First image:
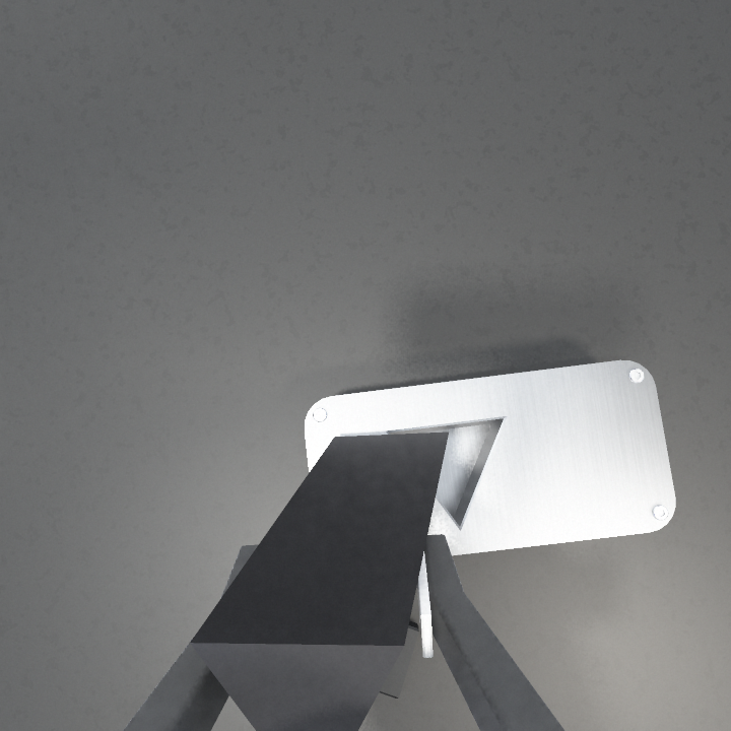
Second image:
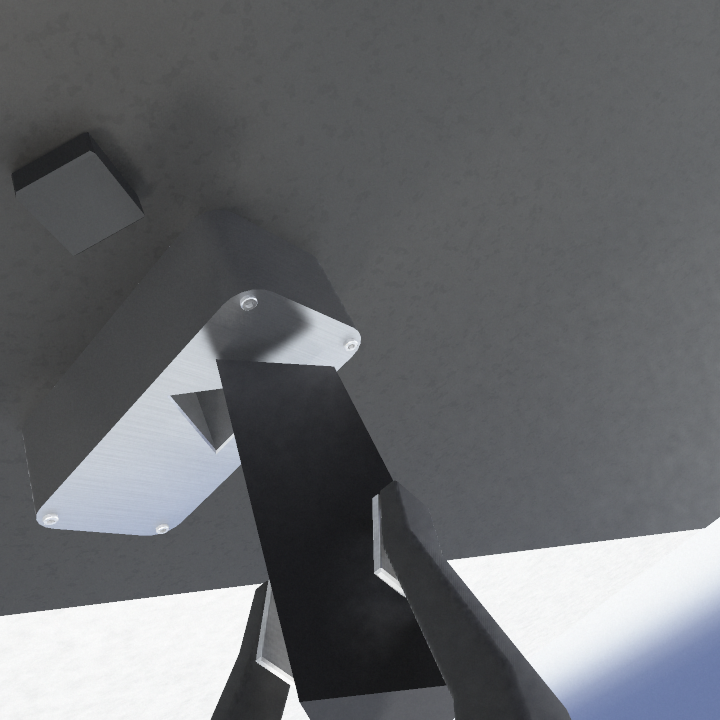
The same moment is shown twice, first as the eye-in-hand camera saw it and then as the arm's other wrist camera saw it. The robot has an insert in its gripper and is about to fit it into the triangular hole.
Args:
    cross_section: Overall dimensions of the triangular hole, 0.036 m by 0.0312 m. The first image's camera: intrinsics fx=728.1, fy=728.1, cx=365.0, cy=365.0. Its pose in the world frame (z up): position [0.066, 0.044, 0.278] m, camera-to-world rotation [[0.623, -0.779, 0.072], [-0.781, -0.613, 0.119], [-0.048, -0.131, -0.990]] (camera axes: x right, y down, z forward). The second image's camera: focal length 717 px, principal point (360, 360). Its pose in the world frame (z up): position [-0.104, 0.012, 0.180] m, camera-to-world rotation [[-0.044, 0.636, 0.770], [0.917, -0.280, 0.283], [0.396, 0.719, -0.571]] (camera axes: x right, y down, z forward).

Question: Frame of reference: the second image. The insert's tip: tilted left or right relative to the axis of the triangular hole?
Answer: Right
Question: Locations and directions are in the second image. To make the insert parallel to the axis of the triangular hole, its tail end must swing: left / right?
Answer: Right
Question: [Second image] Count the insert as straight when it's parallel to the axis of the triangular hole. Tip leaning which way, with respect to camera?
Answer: Away from the camera.
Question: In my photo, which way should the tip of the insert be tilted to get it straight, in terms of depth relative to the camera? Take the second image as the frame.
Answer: Toward the camera
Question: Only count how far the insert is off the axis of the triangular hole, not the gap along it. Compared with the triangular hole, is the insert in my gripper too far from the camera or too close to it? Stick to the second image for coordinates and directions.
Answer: It's too close to the camera.
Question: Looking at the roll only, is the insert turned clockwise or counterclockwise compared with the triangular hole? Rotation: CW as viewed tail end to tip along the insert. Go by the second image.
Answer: Clockwise
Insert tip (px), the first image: (393, 466)
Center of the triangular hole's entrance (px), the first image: (450, 458)
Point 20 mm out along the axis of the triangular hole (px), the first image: (455, 458)
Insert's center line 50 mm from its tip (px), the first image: (364, 539)
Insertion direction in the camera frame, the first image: [0.05, 0.13, 0.99]
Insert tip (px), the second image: (270, 392)
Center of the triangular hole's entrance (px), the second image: (226, 411)
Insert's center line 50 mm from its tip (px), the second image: (309, 505)
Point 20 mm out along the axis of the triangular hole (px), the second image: (246, 463)
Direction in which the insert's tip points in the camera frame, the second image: [-0.28, -0.48, 0.83]
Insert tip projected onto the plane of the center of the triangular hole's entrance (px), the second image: (262, 373)
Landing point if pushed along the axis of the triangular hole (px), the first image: (394, 466)
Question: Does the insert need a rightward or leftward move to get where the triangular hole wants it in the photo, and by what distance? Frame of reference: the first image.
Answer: Rightward, 17.6 mm
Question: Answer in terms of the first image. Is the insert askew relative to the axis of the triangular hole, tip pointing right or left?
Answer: Right
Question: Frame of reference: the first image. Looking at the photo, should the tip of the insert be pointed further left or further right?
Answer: It should be pointed further left.
